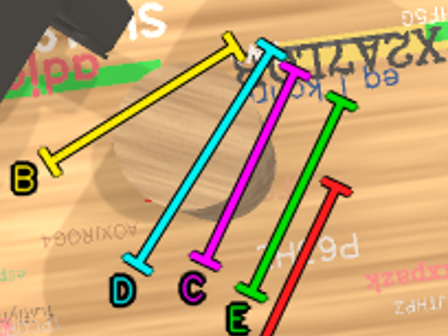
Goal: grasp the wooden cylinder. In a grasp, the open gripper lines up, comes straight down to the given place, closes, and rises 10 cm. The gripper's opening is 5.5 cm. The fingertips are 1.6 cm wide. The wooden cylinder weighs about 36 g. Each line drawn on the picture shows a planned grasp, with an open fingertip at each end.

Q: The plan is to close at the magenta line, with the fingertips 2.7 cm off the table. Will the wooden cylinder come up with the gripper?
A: Yes
